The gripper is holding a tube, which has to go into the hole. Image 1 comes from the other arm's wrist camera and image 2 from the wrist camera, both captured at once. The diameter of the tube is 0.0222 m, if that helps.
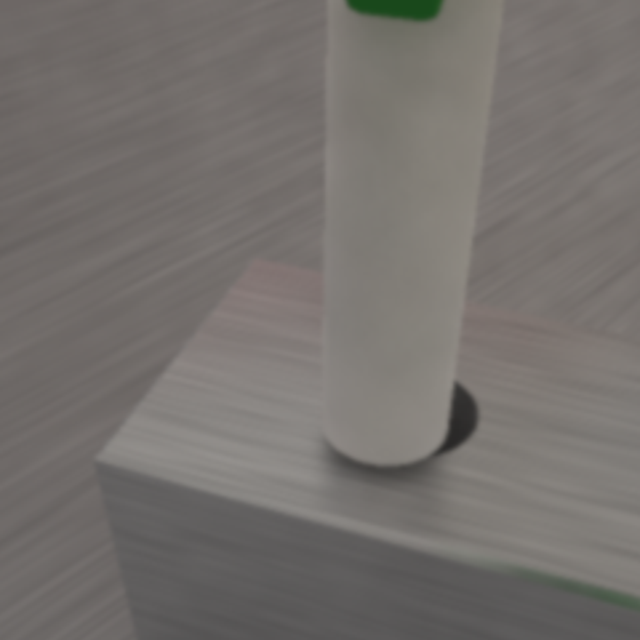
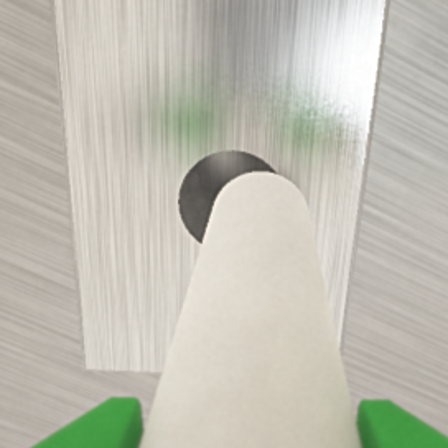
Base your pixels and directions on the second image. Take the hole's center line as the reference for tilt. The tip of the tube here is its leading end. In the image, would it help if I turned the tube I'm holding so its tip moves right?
No
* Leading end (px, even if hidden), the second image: (260, 217)

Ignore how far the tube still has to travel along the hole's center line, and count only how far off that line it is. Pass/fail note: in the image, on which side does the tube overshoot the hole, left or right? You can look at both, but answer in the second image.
Right
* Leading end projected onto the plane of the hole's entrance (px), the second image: (260, 216)
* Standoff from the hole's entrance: 0.7 mm
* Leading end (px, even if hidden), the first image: (384, 427)
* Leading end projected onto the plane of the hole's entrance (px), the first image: (383, 430)
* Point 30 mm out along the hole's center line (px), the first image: (420, 269)
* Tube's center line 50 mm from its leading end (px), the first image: (403, 160)
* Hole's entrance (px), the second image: (232, 204)
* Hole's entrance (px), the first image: (410, 411)
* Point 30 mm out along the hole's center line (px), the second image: (227, 255)

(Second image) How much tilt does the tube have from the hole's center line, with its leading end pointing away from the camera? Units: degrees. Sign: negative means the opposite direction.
1

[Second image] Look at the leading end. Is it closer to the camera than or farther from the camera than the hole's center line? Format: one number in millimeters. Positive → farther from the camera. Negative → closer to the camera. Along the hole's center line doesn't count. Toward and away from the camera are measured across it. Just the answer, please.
3.0

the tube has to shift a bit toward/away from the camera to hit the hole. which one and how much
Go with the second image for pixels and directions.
toward, 3.0 mm
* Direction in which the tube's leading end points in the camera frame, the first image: [-0.01, 0.73, 0.68]
